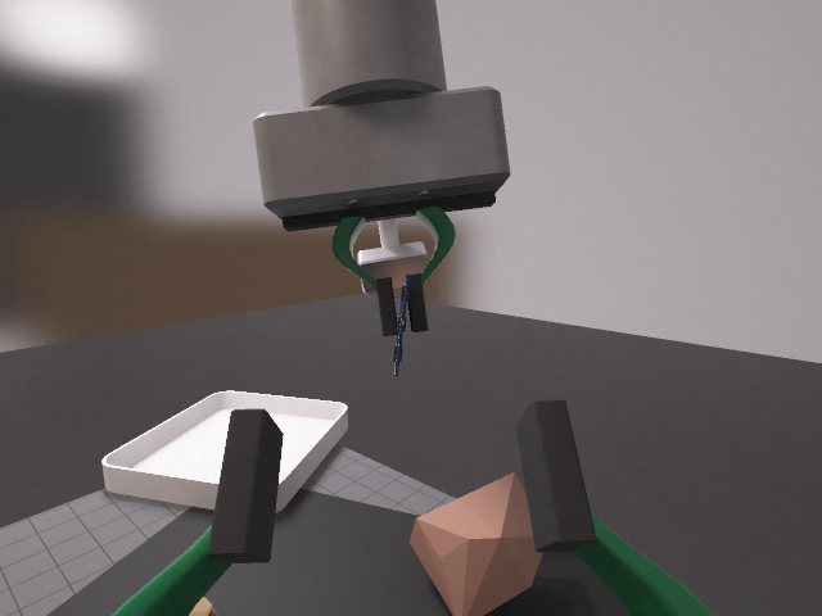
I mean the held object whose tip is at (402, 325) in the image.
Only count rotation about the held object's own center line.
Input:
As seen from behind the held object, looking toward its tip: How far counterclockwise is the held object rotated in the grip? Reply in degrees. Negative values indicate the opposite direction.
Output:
14.5
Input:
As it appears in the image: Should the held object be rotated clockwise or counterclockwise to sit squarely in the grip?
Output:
Counterclockwise
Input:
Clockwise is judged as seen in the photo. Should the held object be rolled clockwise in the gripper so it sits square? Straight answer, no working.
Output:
No
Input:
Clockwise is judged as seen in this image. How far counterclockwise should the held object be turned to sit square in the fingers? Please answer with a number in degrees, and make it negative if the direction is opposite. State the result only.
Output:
14.5
